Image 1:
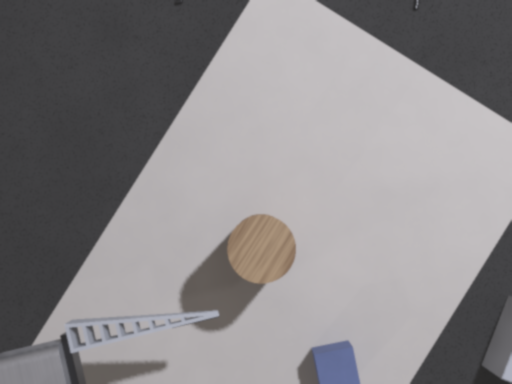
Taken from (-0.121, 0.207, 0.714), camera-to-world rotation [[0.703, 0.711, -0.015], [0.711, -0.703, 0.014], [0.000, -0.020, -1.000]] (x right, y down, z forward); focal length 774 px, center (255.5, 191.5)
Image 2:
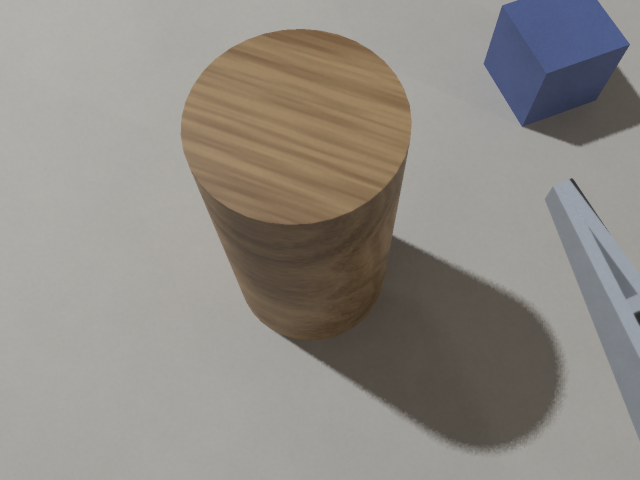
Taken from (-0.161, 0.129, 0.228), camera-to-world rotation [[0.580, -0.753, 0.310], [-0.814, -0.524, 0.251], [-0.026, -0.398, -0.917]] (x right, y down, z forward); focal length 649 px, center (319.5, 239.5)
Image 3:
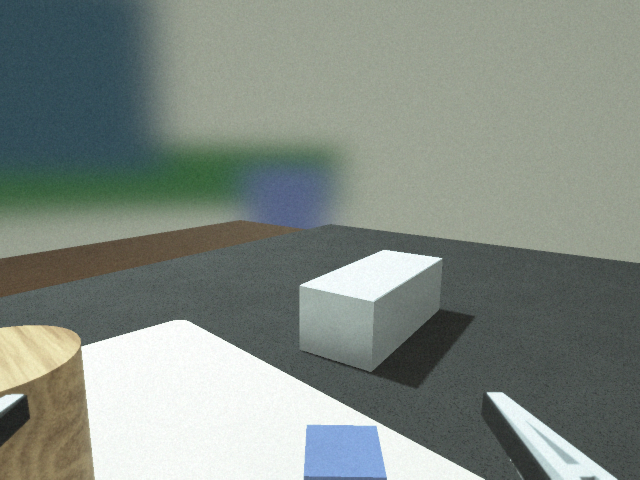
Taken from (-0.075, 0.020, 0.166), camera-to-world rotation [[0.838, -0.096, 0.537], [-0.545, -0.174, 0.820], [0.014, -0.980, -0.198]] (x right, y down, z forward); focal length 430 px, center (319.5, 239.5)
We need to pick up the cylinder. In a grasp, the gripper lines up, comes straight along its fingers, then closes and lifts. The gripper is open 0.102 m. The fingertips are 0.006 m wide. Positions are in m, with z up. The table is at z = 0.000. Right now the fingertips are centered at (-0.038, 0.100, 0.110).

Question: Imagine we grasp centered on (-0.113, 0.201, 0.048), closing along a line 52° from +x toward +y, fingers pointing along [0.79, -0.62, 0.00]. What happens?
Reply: It slips out as the fingers close.
